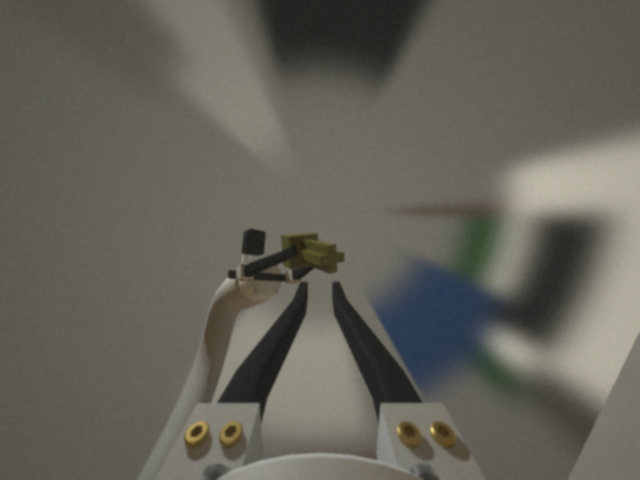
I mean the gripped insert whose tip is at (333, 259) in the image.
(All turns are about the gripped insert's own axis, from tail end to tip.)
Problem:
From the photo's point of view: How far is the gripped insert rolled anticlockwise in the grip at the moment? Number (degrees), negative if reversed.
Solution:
16.4

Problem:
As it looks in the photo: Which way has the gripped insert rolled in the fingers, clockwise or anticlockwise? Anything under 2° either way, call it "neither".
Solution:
anticlockwise

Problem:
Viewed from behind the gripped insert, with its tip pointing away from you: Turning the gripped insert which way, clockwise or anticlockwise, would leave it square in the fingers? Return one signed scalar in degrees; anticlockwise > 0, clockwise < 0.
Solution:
16.4

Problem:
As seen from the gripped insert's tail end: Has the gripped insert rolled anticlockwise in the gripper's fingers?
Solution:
no
